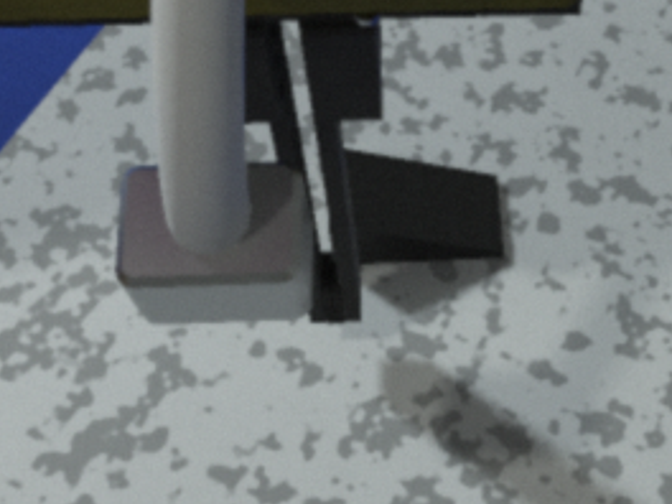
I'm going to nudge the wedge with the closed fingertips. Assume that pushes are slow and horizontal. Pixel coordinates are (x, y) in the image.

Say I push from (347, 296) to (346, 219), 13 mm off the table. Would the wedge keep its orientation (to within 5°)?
No
